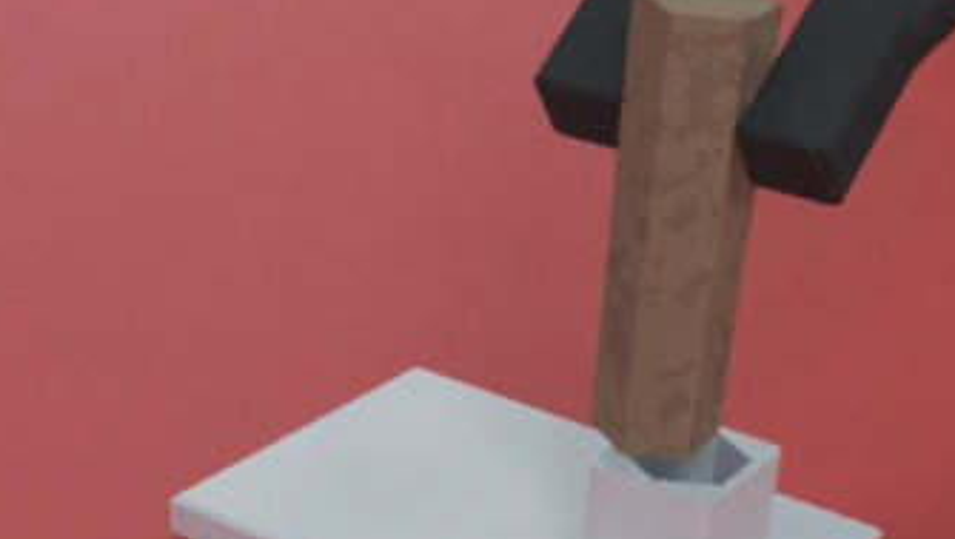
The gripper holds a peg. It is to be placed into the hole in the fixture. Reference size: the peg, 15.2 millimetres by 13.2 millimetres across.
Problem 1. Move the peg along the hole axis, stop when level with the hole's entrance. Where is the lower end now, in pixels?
(652, 441)
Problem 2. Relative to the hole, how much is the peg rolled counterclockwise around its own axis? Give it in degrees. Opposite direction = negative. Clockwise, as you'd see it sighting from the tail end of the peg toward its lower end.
0.8
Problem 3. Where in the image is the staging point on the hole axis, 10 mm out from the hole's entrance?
(695, 377)
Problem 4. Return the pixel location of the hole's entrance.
(686, 455)
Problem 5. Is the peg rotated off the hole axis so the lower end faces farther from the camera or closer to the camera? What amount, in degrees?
4.5° farther
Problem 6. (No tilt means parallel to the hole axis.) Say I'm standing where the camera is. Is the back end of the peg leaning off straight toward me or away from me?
Toward
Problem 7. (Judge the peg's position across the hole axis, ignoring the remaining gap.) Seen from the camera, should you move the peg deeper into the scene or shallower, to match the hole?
Shallower
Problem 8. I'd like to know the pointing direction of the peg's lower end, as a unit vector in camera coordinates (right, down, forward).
[-0.08, 0.79, 0.60]
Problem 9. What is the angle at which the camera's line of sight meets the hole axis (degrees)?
62.6
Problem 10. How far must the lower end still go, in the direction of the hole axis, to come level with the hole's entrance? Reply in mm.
1.8 mm
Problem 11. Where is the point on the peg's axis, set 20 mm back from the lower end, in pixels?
(673, 274)
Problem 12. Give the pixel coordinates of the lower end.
(654, 428)
